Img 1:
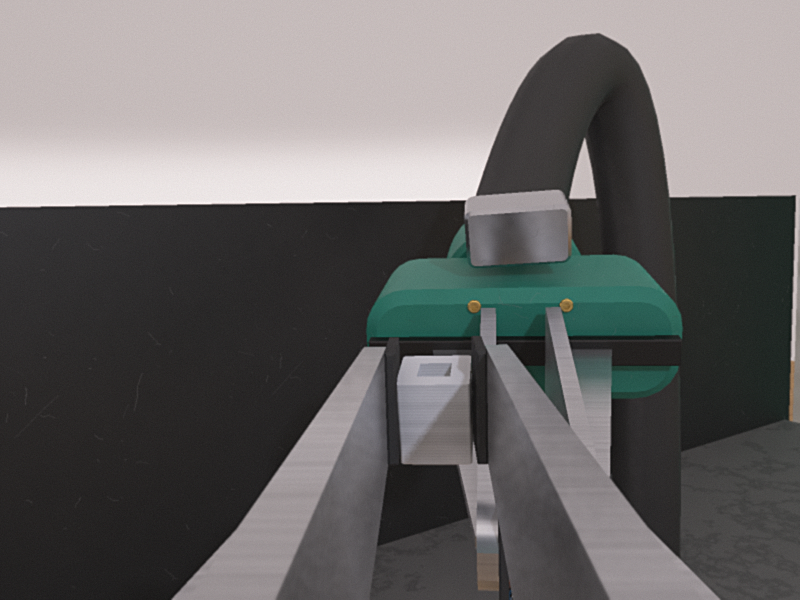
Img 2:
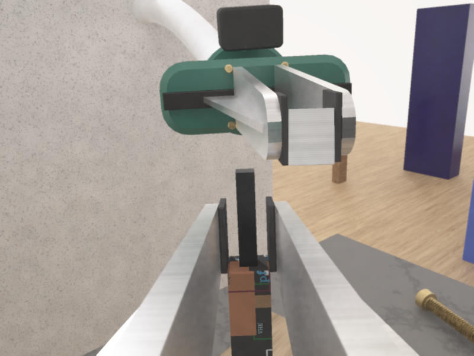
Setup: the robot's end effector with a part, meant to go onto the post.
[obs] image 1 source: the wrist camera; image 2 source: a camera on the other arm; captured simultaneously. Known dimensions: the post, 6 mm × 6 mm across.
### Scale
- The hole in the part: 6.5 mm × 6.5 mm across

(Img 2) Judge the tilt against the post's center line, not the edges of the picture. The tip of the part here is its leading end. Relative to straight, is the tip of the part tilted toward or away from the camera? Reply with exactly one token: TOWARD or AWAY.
TOWARD
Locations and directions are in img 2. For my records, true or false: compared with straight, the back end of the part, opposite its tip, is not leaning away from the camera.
False
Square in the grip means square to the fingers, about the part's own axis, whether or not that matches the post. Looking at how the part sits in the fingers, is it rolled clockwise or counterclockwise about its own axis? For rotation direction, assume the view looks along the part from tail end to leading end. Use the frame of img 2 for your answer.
clockwise
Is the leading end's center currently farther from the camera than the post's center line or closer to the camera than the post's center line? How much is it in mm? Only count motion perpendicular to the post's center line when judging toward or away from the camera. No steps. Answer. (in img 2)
farther, 4.8 mm
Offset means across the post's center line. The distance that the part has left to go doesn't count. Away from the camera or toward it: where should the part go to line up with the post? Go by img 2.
Toward it
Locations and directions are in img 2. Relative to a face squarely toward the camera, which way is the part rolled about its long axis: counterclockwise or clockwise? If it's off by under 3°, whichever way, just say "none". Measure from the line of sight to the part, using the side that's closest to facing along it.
counterclockwise
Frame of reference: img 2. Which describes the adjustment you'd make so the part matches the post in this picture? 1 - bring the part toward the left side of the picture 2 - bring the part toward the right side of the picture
1
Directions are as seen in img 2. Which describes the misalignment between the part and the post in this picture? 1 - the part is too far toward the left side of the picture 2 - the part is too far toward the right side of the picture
2
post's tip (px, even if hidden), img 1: [540, 446]
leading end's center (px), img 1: [438, 446]
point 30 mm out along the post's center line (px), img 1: [540, 304]
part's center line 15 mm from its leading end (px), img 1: [435, 380]
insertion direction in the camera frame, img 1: [0.04, 0.98, 0.20]
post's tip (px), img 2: [244, 170]
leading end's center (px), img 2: [308, 163]
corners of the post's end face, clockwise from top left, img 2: [235, 169], [253, 168], [254, 172], [235, 172]
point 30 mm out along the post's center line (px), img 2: [241, 74]
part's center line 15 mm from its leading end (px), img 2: [307, 117]
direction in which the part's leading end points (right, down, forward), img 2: [0.03, 0.99, 0.11]
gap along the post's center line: 0.9 mm
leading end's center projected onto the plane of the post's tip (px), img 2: [308, 166]
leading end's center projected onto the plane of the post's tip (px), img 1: [439, 450]
